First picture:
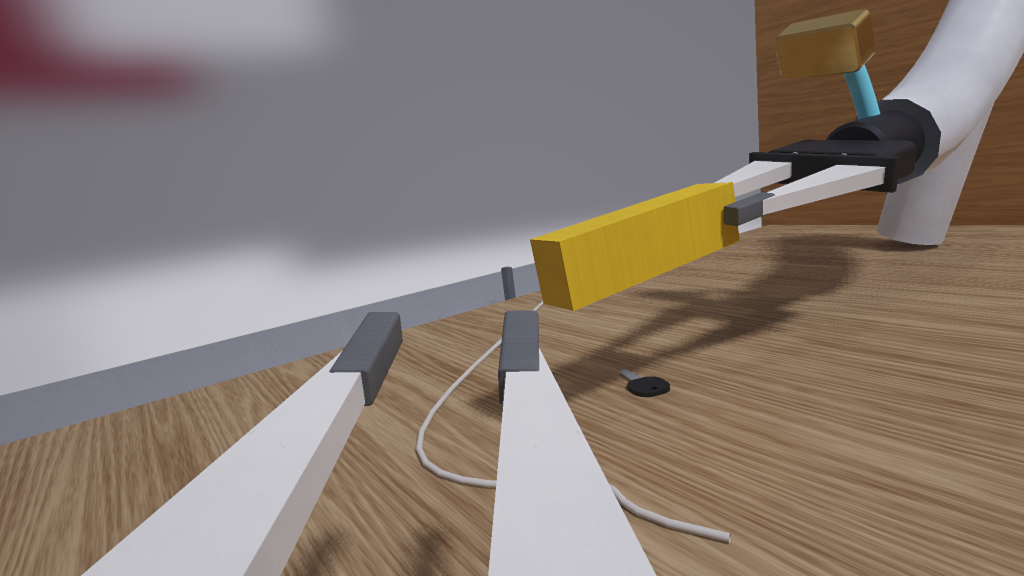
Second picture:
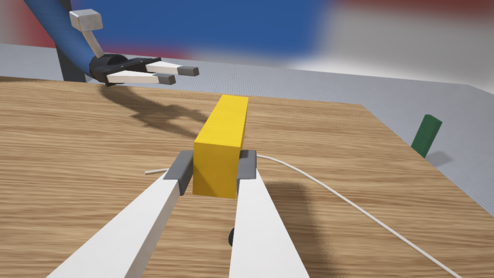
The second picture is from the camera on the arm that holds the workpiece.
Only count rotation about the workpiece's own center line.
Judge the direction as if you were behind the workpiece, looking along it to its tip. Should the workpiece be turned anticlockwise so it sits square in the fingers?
Yes
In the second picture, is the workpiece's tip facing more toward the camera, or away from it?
Away
